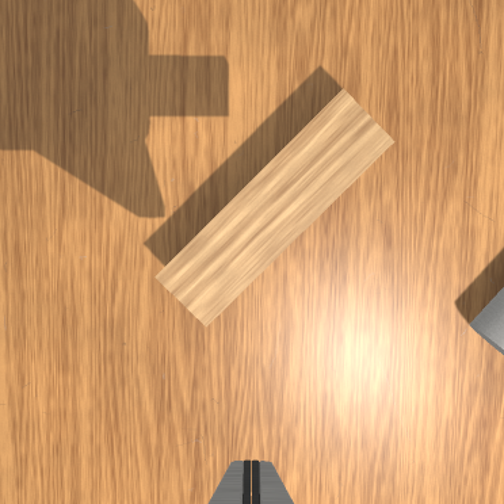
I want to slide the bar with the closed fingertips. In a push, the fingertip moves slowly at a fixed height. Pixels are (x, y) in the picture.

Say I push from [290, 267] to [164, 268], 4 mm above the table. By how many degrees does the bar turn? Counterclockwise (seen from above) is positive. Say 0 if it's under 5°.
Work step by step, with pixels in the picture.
In the picture, it goes mostly left.
The center of mass is at [272, 208].
The push's line passes below the center of mass.
Pushing left, below the center of mass, turns it clockwise.
Answer: -25
